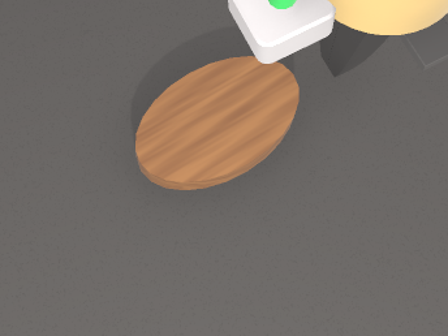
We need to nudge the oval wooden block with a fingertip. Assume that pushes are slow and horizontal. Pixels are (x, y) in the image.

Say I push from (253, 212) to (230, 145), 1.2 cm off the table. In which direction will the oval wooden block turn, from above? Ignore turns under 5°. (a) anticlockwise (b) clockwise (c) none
c
